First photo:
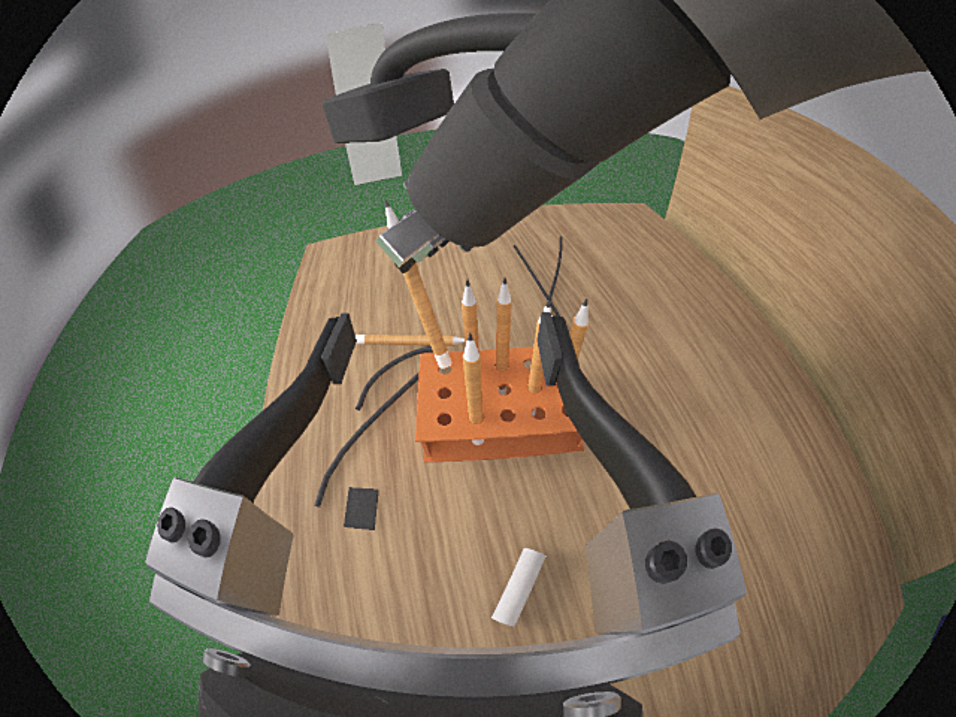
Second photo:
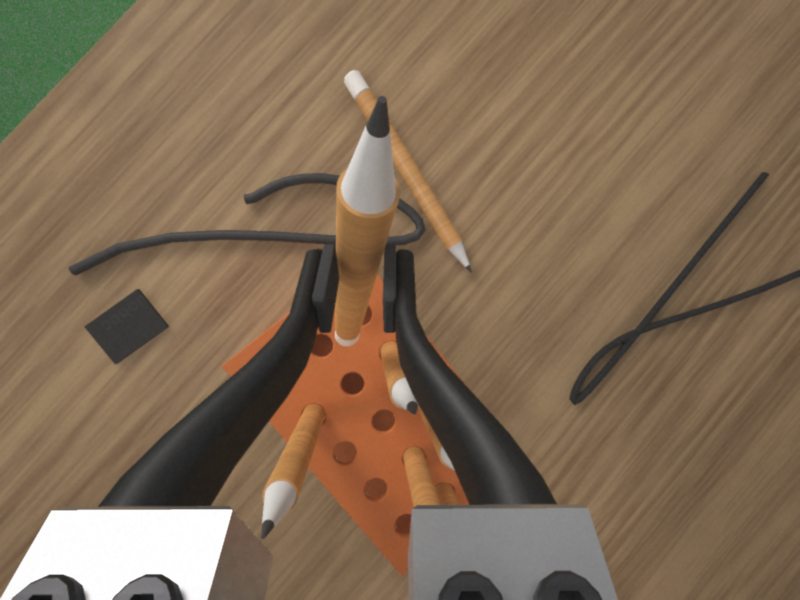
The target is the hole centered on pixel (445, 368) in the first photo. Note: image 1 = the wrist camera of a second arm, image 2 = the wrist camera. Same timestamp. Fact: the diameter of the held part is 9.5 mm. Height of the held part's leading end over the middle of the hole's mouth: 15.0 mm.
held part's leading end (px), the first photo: x=445, y=364
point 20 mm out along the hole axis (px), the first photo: x=442, y=351
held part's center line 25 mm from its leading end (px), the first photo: x=434, y=335
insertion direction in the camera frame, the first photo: [0.03, 0.64, 0.77]
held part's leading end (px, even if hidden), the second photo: x=346, y=334
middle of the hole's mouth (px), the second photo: x=360, y=314
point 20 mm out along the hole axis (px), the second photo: x=359, y=318
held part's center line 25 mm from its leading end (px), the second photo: x=349, y=319
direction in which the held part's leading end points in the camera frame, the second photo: [-0.16, 0.30, 0.94]
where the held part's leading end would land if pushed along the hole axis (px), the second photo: x=348, y=330
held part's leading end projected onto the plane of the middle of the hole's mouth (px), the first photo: x=447, y=377

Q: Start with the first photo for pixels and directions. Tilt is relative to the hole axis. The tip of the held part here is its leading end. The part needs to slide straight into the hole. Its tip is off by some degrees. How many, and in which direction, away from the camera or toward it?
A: 17 degrees, toward the camera.

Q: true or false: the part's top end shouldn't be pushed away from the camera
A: true

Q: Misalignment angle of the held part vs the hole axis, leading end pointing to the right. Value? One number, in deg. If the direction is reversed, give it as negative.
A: 9

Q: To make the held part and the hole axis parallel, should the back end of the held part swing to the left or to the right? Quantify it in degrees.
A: 9° right

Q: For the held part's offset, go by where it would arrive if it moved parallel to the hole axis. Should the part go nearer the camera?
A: No

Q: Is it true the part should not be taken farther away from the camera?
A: No

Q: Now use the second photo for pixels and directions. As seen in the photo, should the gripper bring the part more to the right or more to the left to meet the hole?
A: It should bring it more to the right.

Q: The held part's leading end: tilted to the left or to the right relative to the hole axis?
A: left

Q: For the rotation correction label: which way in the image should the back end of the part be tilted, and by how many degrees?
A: Left, 5°

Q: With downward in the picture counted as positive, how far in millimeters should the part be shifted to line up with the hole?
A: -7 mm

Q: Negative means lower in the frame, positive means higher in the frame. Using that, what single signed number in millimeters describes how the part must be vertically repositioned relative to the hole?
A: +7 mm
